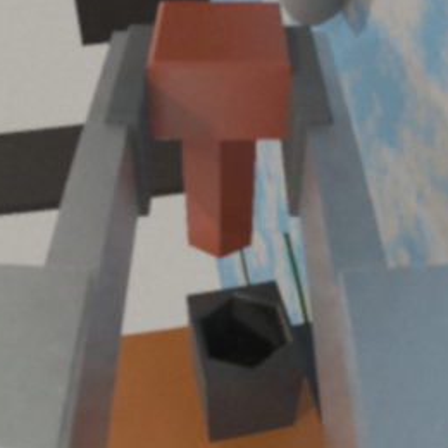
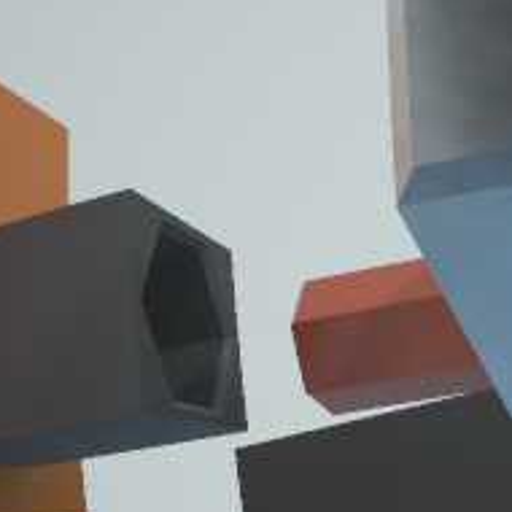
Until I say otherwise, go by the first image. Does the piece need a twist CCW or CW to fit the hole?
It needs a 12° twist CCW.

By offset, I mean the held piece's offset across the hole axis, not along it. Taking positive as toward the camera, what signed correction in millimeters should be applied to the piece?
+28.2 mm

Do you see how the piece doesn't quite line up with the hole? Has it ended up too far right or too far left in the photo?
It's ended up too far left.
